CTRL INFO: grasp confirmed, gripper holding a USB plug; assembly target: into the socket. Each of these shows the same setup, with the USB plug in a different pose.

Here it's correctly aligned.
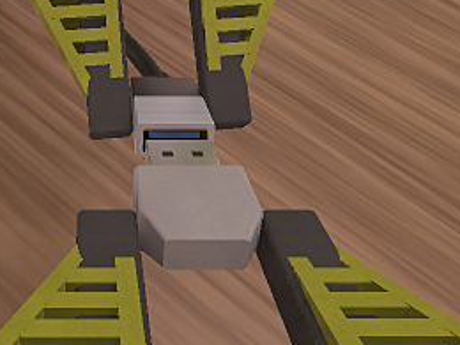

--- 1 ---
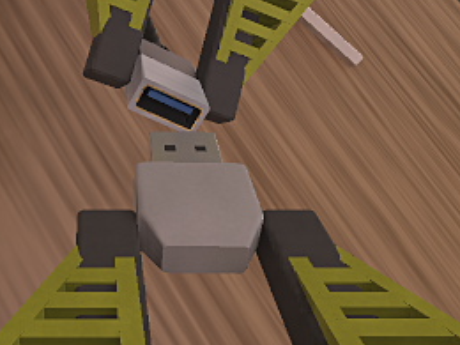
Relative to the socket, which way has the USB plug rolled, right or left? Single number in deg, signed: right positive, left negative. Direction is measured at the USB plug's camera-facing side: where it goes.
-25
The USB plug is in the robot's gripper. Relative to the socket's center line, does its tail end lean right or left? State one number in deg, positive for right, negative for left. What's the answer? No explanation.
-2

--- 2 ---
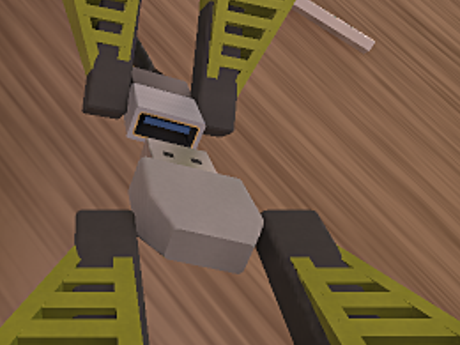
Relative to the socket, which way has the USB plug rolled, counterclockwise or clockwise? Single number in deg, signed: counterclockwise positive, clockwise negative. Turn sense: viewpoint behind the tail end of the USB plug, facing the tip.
1
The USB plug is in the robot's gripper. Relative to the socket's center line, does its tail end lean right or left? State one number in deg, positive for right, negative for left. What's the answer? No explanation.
2

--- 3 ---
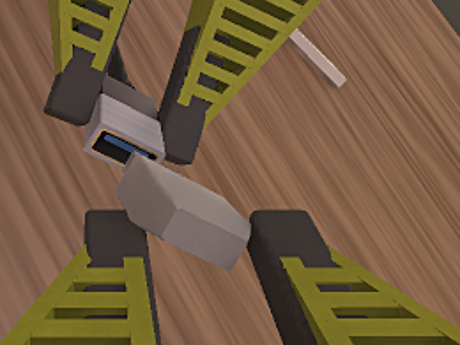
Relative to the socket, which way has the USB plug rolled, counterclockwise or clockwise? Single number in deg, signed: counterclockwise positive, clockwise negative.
-1
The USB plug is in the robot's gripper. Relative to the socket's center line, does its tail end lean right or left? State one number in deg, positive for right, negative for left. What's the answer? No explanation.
10
